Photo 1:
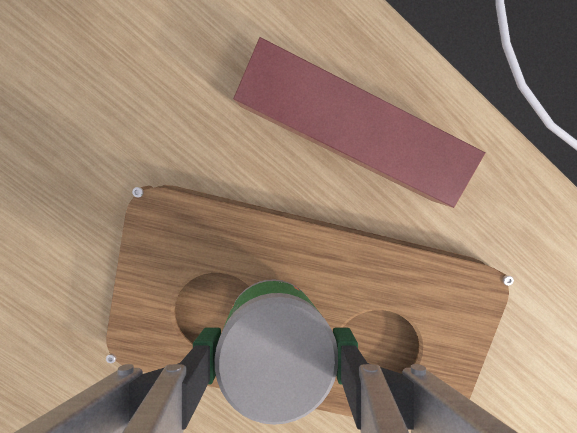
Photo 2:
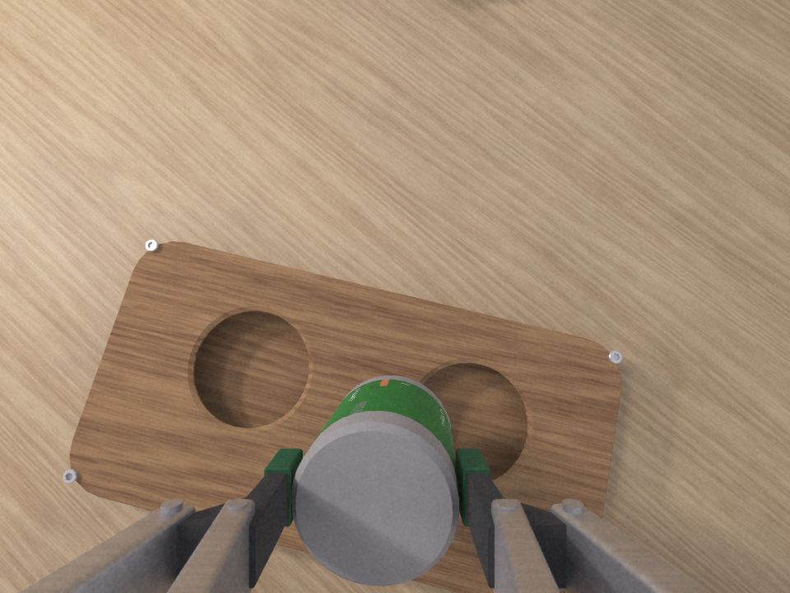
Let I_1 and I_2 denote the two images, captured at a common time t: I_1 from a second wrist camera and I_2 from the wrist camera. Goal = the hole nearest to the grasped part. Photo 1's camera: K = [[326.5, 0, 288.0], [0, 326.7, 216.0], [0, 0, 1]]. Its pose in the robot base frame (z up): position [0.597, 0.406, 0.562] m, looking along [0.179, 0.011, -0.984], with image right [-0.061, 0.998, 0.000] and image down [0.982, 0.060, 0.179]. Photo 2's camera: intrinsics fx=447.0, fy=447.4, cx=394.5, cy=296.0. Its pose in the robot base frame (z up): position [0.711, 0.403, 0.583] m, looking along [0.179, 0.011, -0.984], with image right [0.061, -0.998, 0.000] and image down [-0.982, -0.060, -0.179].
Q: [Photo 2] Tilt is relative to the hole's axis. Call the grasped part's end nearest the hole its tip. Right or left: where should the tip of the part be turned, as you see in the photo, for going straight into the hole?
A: left

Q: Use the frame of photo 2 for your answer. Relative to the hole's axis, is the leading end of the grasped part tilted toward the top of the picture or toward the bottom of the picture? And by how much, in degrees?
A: 14 deg up

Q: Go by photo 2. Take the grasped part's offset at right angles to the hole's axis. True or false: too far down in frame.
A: True

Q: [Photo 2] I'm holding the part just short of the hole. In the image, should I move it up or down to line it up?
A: up

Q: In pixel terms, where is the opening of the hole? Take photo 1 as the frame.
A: (217, 314)

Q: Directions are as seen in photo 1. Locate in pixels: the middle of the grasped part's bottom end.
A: (272, 322)

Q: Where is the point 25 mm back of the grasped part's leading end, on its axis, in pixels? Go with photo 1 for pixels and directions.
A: (274, 335)

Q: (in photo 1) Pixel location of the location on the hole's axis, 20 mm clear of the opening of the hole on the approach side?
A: (209, 332)

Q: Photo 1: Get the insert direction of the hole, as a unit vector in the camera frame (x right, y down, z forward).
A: [0.00, -0.18, 0.98]

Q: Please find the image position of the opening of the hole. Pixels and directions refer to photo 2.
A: (469, 422)

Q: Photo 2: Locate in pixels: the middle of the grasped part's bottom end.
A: (392, 432)

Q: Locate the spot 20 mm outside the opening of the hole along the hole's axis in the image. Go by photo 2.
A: (477, 427)

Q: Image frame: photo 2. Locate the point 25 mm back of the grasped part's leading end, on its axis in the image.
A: (385, 457)

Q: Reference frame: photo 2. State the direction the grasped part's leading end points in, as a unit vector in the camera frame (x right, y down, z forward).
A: [0.09, -0.06, 0.99]

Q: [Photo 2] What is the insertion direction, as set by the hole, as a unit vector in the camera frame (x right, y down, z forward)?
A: [0.00, 0.18, 0.98]

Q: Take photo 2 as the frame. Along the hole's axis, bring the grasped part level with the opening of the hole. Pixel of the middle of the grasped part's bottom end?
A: (392, 428)

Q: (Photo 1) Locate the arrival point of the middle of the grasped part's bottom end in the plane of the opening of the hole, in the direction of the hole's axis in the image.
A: (273, 311)

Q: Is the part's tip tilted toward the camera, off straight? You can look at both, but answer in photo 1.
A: No.
